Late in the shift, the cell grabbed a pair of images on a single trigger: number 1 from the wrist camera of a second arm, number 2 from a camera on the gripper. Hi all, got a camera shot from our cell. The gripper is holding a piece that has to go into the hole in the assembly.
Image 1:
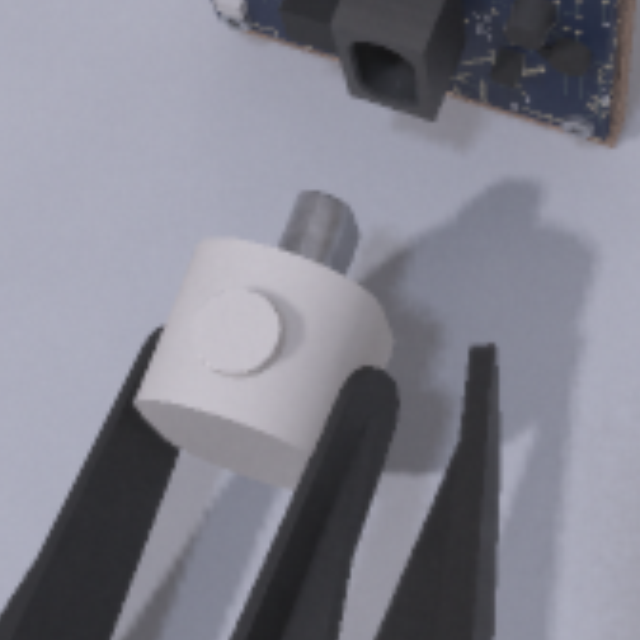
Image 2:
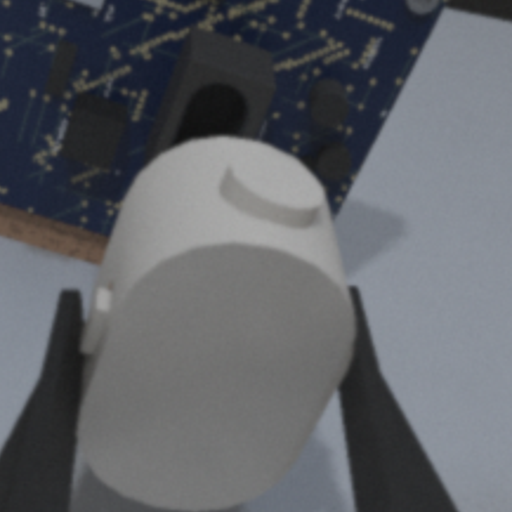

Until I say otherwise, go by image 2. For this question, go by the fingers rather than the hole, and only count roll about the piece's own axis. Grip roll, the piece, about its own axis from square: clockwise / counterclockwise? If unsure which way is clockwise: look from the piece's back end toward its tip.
clockwise
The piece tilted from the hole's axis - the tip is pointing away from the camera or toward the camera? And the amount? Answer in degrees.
toward, 1°
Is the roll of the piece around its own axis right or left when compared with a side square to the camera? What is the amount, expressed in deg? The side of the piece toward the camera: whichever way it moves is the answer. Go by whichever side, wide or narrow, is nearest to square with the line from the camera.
right, 22°
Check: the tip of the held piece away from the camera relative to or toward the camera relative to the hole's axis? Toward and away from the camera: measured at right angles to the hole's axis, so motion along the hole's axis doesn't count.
away
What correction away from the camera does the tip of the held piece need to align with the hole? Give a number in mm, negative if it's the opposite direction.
-1.8
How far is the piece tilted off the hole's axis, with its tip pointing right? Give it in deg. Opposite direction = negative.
-1
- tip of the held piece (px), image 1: [330, 214]
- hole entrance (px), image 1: [384, 75]
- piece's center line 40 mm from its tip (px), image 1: [248, 433]
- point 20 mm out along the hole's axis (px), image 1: [342, 177]
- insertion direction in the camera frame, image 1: [0.32, -0.91, 0.26]
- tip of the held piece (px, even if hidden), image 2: [203, 219]
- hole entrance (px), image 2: [207, 137]
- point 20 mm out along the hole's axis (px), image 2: [207, 191]
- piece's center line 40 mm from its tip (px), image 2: [211, 375]
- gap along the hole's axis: 26.1 mm
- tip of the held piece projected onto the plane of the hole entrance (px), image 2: [202, 146]
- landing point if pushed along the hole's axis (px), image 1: [385, 80]
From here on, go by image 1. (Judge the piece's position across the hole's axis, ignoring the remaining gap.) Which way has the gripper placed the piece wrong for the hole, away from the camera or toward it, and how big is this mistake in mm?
Away from the camera, 1.9 mm.
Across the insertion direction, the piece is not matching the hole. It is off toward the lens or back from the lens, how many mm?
Back from the lens, 1.9 mm.
